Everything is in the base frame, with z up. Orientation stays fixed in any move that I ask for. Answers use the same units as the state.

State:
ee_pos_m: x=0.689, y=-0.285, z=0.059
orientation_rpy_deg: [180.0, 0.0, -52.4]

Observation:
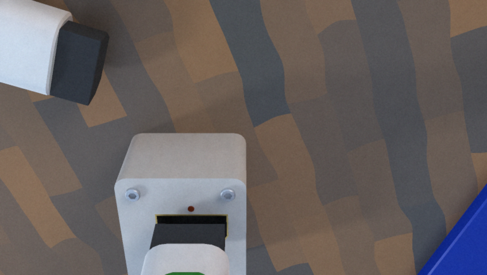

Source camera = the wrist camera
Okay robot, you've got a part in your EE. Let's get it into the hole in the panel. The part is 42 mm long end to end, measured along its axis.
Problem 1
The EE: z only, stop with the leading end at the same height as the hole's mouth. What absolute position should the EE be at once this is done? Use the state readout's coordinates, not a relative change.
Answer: x=0.689, y=-0.285, z=0.056
